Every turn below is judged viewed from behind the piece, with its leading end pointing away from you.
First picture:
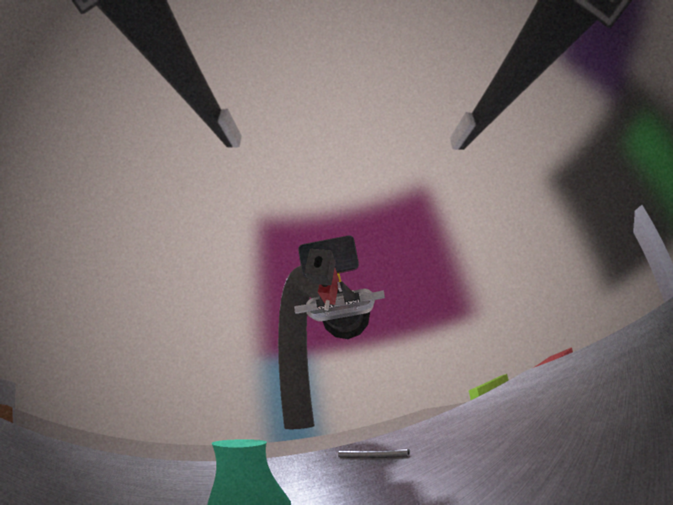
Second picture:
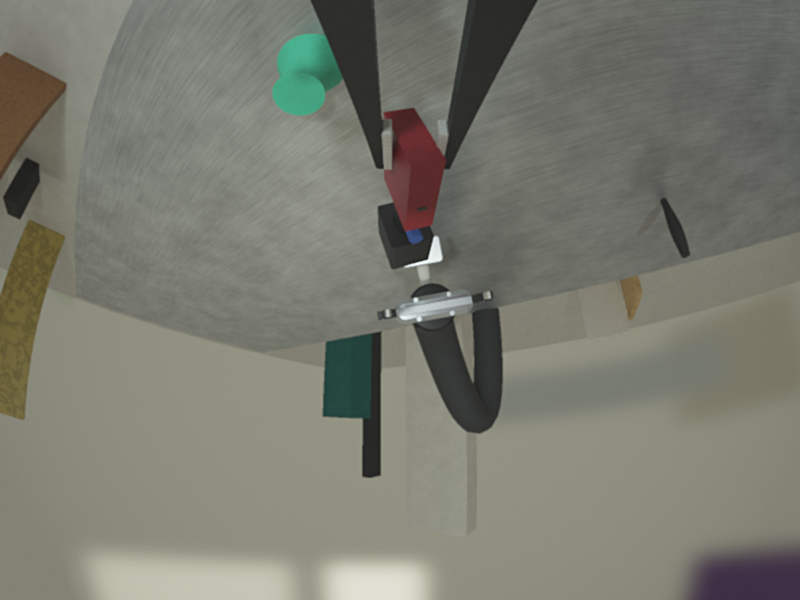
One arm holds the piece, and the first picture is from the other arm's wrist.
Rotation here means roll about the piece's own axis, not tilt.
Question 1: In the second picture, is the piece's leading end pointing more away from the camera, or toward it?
Away
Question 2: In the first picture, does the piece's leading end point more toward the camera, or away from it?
Toward
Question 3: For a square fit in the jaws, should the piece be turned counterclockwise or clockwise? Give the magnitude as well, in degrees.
17.8° clockwise
